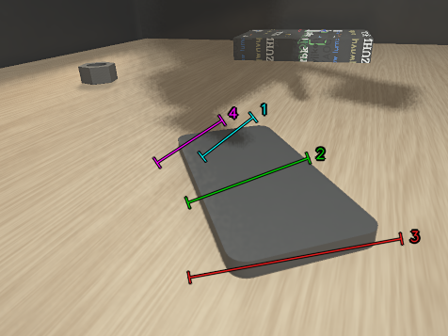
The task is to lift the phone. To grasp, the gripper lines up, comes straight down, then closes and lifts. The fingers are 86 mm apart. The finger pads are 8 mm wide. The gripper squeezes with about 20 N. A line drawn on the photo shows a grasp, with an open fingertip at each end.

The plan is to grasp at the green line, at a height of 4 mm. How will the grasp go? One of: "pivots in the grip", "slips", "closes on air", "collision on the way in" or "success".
success
